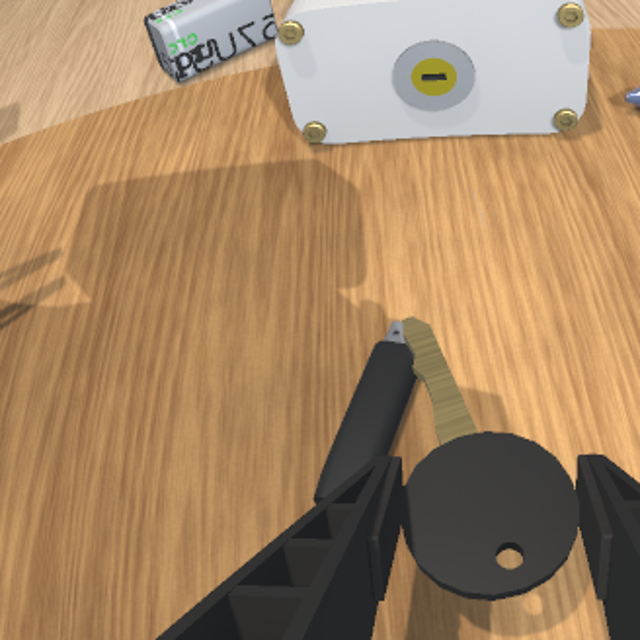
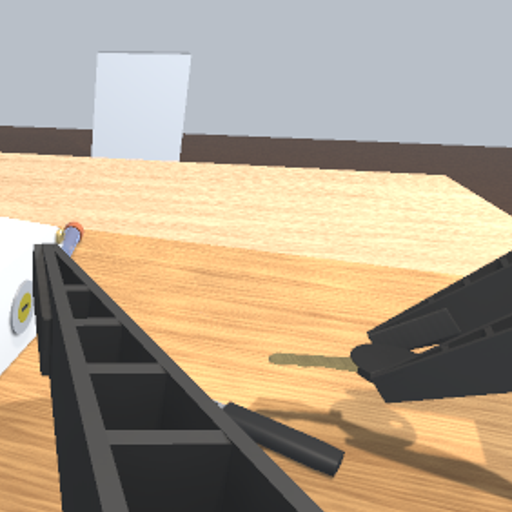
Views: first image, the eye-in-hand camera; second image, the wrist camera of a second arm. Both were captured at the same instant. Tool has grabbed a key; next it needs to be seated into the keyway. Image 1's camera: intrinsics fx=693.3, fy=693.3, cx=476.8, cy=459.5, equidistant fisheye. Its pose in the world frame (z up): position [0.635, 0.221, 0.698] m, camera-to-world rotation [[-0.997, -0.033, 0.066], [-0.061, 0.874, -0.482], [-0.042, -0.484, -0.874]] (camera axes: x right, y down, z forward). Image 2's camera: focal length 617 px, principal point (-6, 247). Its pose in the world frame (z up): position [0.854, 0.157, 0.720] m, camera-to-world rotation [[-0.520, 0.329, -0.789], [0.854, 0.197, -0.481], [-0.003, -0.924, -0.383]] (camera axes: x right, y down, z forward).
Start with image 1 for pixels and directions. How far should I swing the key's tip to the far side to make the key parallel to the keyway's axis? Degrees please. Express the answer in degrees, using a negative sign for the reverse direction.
-3

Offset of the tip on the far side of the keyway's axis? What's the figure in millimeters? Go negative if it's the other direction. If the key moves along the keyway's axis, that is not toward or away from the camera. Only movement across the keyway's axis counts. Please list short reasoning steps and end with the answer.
Image 1: tip at (407, 321), keyway at (433, 77)
Image 2: tip at (269, 359), keyway at (24, 307)
Let g be the gap along the axis, d the offset away from image 1's camera, and s the offset to the right in image 1
s ≈ -0.8 mm
In image 1 it looks 42.0 mm out along the axis: 0.49 g + 0.87 d = 42.0
In image 2 it looks 83.2 mm out along the axis: 0.93 g + 0.13 d + 0.35 s = 83.2
Solving: g = 90.1 mm, d = -2.5 mm
So: -2.5

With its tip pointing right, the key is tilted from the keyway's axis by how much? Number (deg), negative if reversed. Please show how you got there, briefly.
Tip at (407, 321)
50 mm back along its center line: (518, 578)
If it were straight, that would be at (389, 601)
The difference has a component of 126.7 px right
At about 7.21 px/mm, that's 126.7 / 7.21 = 17.6 mm
Its tail end leans asin(17.6 / 50) = 21° that way, so its tip points left
So: -21

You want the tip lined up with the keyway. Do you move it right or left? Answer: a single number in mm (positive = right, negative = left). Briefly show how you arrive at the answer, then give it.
Tip at (407, 321), keyway at (433, 77)
Gap along the axis ≈ 90.3 mm
Pushed straight in, it lands at (431, 68)
Its miss has a component of 3.1 px left
Scale that way ≈ 3.78 px/mm
Offset = 3.1 / 3.78 = 0.8 mm
So: +0.8
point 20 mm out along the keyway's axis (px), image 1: (430, 115)
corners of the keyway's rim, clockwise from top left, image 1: (421, 74), (446, 73), (446, 79), (422, 81)
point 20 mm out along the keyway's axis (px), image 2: (71, 318)
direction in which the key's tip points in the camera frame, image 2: [-0.99, -0.05, 0.11]
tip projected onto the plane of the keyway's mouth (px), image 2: (24, 301)

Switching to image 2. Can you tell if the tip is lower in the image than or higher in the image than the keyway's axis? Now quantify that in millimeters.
higher, 2.4 mm

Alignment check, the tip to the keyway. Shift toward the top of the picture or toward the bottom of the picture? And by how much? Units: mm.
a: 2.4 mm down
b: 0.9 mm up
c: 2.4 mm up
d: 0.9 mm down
a
